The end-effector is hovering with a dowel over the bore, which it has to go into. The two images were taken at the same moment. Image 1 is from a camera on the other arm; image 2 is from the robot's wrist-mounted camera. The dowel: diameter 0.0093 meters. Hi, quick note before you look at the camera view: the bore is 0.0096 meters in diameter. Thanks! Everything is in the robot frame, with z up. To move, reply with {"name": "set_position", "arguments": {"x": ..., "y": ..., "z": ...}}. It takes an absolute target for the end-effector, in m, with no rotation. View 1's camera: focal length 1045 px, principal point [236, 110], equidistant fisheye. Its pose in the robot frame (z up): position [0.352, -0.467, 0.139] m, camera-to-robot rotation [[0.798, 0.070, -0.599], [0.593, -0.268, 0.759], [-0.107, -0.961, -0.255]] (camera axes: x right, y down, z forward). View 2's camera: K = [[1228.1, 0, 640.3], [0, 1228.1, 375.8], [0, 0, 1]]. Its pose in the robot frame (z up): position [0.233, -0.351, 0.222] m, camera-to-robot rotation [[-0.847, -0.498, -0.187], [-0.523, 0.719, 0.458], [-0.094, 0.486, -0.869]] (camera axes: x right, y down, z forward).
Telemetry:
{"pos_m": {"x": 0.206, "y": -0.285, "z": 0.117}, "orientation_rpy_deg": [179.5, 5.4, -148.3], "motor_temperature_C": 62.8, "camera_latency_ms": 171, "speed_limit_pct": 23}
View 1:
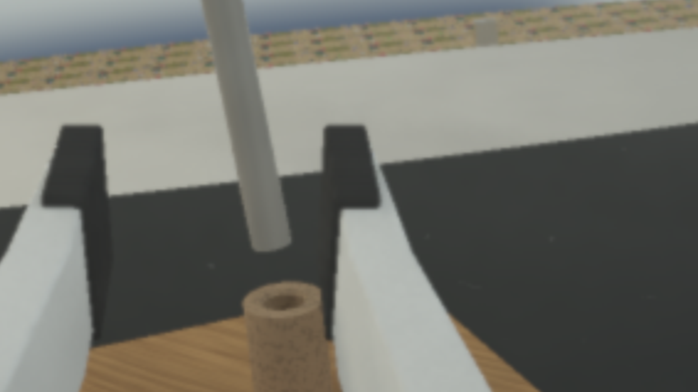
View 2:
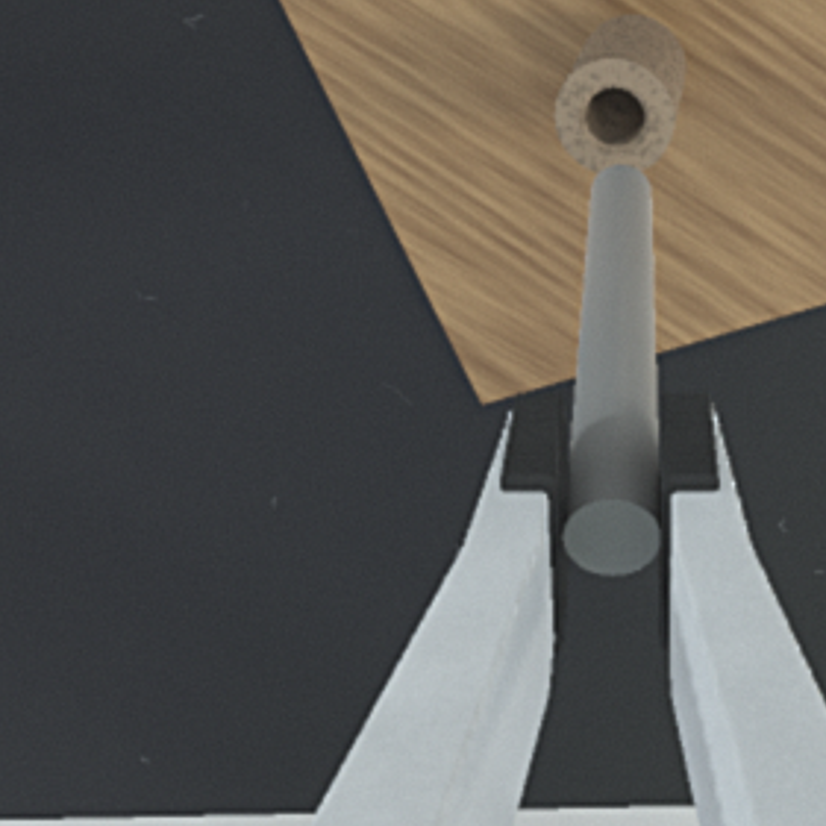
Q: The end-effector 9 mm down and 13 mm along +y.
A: {"name": "set_position", "arguments": {"x": 0.206, "y": -0.272, "z": 0.108}}
